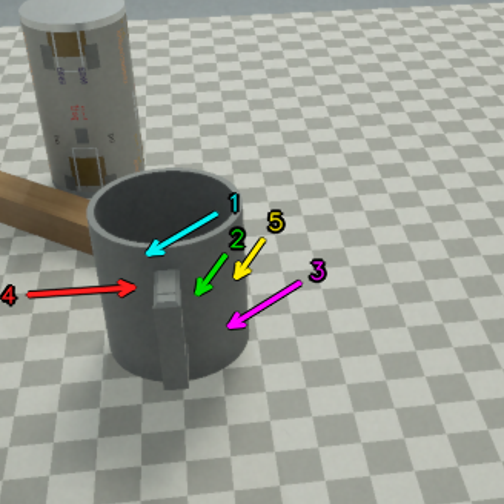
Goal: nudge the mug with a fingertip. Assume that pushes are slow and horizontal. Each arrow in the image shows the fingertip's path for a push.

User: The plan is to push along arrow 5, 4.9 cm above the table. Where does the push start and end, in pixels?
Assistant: From [262, 240] to [236, 277]

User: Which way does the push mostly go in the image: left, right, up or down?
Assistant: down

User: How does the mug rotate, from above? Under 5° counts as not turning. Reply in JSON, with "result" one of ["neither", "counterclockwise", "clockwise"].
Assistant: {"result": "clockwise"}
